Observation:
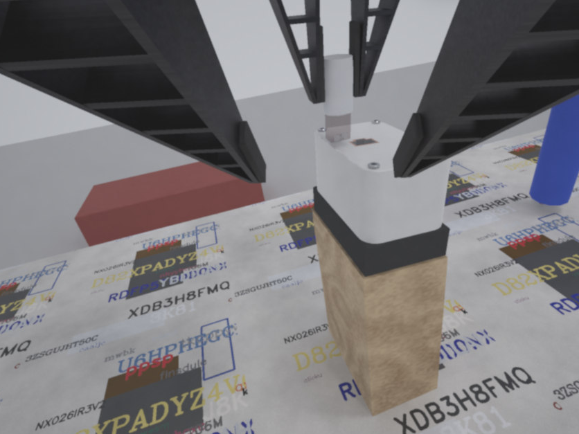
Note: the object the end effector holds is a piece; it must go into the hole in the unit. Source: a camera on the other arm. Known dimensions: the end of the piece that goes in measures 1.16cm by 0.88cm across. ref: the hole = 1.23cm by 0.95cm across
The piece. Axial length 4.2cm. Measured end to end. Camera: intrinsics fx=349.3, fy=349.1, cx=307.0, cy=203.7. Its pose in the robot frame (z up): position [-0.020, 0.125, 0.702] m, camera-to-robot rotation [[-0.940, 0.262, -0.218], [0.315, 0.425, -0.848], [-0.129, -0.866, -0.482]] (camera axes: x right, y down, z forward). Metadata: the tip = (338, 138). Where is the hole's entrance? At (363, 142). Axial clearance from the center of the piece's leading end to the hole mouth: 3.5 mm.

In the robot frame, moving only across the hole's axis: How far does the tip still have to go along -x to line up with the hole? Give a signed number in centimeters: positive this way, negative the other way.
+1.44
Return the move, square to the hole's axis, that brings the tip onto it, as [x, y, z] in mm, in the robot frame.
[-14.4, 2.0, -1.2]
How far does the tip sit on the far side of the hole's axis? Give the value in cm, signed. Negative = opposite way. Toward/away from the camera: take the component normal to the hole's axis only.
-0.43
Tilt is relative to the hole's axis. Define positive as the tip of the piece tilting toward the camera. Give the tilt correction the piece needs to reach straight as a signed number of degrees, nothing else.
5
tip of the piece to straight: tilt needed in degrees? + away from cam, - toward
-5°
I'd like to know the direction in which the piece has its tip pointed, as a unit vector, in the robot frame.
[0.05, -0.09, -1.00]
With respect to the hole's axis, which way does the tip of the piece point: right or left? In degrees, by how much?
0°
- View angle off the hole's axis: 72°
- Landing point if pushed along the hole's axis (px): (338, 145)
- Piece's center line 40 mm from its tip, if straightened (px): (337, 59)
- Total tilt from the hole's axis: 5°
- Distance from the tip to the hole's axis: 1.46 cm
